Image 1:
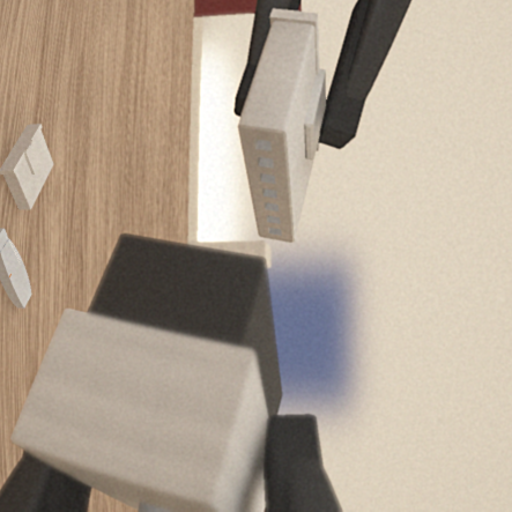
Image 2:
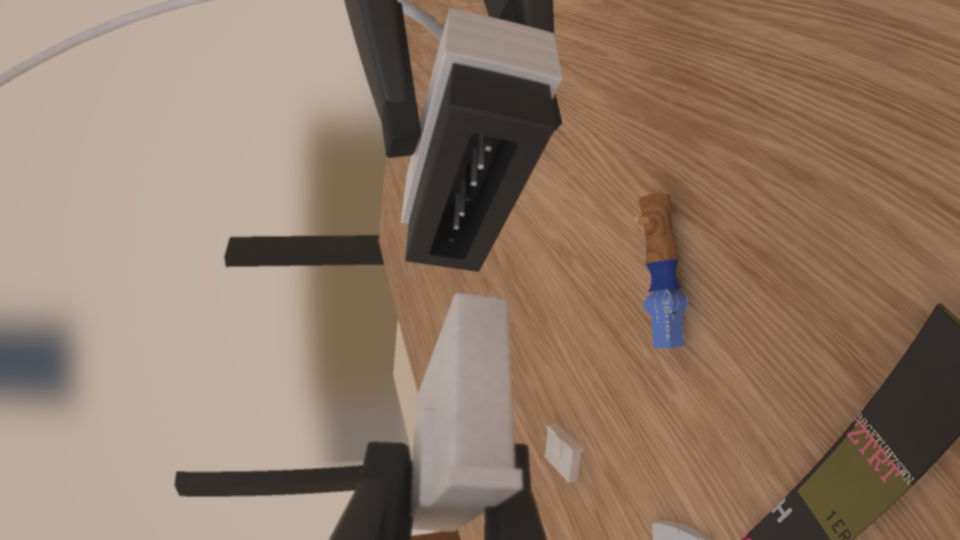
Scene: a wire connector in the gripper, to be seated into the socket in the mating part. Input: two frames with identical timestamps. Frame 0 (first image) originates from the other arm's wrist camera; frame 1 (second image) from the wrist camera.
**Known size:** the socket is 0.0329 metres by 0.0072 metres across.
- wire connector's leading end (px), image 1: (269, 193)
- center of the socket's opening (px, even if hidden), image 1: (219, 329)
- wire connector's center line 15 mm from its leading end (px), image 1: (290, 118)
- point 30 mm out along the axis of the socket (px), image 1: (271, 156)
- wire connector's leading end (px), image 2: (455, 355)
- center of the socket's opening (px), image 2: (467, 206)
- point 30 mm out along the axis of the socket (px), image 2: (463, 381)
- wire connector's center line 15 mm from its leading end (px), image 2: (453, 454)
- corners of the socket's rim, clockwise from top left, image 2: (471, 132), (519, 142), (464, 260), (428, 254)
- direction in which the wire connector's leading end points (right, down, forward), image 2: [0.00, -0.79, 0.61]
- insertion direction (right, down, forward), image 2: [0.01, -0.86, 0.51]
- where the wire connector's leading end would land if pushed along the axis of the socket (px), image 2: (459, 216)
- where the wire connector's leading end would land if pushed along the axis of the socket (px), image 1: (226, 340)
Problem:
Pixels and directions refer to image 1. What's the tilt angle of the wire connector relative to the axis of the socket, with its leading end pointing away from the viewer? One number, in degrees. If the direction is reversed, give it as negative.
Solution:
6
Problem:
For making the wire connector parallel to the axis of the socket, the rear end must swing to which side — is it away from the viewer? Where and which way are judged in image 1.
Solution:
yes
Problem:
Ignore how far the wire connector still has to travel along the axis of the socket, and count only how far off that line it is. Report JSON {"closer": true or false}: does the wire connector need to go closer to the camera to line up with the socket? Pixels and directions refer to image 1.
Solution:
{"closer": true}
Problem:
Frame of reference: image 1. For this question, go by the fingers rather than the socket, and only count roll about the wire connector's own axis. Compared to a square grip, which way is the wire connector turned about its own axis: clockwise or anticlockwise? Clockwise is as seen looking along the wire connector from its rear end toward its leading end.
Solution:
clockwise
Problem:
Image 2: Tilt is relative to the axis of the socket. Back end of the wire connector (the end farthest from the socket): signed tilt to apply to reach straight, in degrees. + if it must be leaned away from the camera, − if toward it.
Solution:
6°
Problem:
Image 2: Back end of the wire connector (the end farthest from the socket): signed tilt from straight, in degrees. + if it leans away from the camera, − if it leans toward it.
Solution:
-6°
